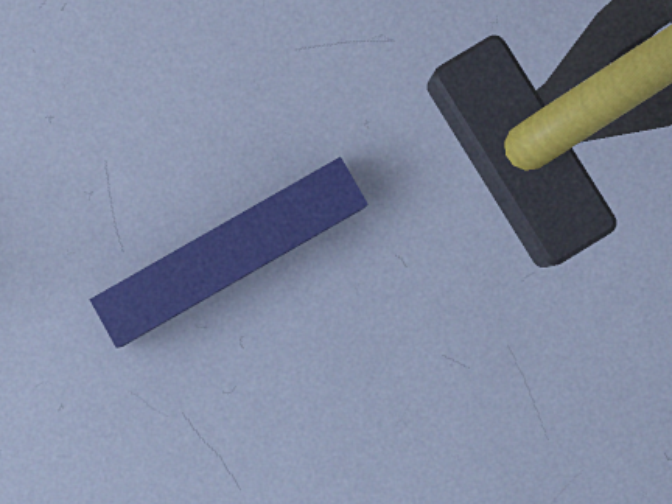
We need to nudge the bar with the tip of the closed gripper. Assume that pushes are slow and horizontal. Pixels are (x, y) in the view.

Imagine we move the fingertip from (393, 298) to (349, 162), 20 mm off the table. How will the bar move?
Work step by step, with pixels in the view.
In the view, it goes mostly up.
The center of mass is at (230, 252).
The push's line passes right of the center of mass.
Pushing up, right of the center of mass, turns it counterclockwise.
Answer: It slides, and turns counterclockwise by about 20° (seen from above).
